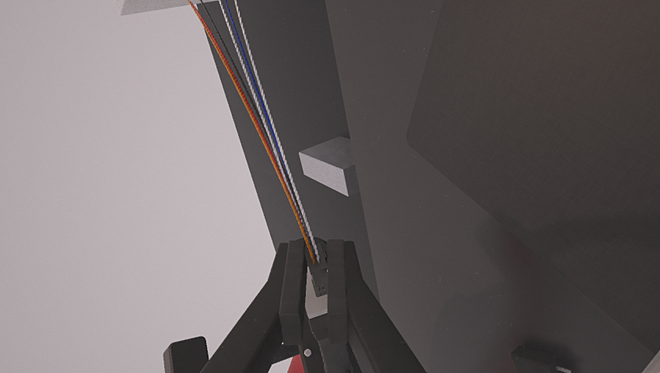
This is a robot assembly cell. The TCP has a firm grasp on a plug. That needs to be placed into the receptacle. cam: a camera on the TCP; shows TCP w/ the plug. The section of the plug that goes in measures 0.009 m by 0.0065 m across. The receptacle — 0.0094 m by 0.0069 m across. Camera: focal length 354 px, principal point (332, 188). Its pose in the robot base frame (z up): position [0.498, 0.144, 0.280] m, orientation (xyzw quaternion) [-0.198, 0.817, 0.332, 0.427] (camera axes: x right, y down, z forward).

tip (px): (318, 275)
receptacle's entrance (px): (320, 285)
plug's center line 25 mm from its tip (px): (315, 259)
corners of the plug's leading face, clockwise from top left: (309, 268), (322, 264), (328, 282), (314, 287)
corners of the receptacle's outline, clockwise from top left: (310, 278), (324, 274), (330, 293), (316, 297)
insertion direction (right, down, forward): [0.02, 0.47, 0.88]
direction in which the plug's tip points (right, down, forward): [0.02, 0.47, 0.88]
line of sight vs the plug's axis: 15 deg
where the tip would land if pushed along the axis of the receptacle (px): (319, 280)

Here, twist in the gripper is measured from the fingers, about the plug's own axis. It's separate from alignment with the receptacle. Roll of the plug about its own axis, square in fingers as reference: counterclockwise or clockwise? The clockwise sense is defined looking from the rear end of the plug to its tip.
counterclockwise

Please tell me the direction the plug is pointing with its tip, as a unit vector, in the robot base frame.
[0.20, 0.96, -0.20]

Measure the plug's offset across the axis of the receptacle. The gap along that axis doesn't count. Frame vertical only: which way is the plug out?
Toward the top

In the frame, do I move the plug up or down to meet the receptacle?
down

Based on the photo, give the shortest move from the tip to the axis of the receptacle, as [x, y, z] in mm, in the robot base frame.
[-2.1, 0.6, 0.9]

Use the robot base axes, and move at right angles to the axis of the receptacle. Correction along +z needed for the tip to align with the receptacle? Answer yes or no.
yes

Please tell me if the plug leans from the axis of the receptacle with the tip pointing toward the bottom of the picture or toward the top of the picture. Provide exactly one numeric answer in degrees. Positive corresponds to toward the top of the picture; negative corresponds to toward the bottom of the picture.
0

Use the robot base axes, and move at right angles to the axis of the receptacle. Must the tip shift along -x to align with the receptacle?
yes
